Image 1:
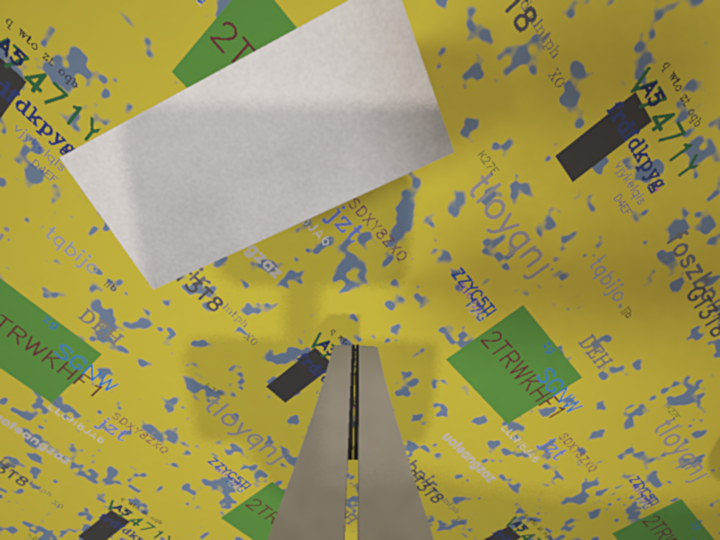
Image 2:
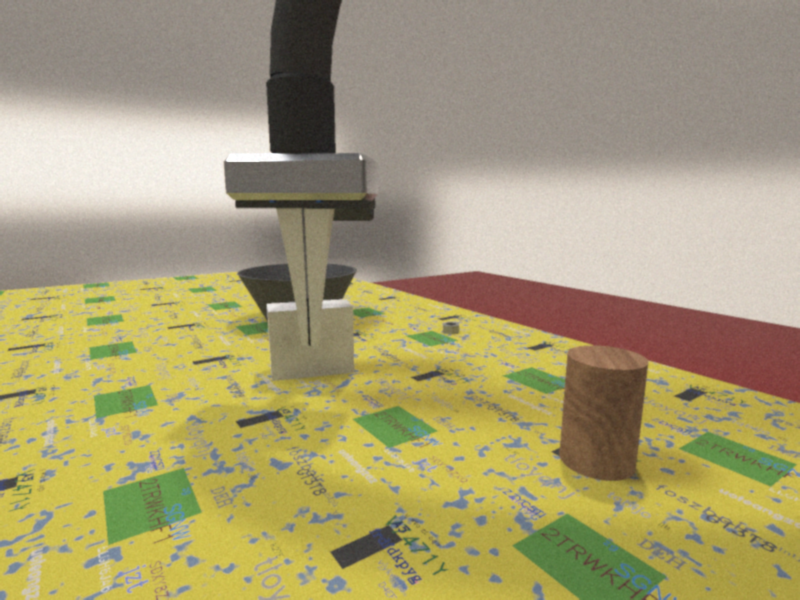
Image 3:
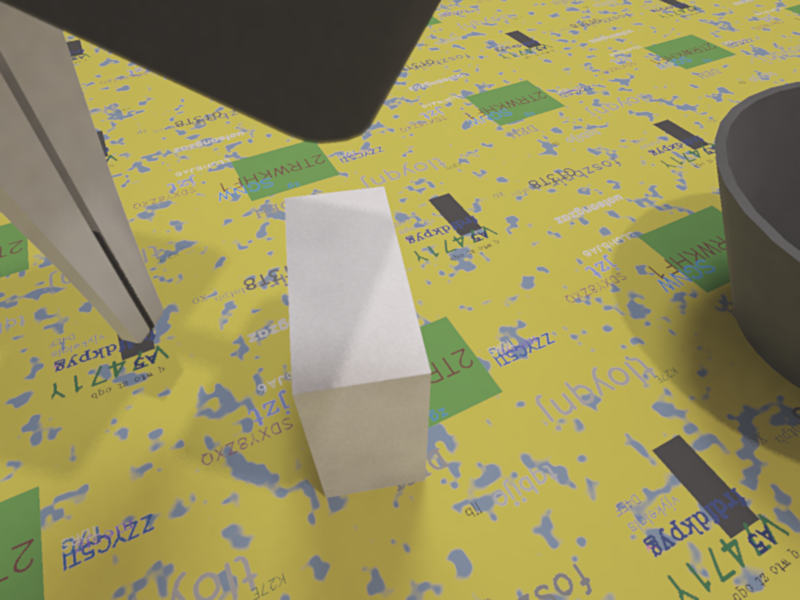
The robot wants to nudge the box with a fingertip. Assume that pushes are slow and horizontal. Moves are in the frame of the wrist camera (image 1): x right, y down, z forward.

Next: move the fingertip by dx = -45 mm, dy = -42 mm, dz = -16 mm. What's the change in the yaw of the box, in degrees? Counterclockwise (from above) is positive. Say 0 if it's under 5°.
-24
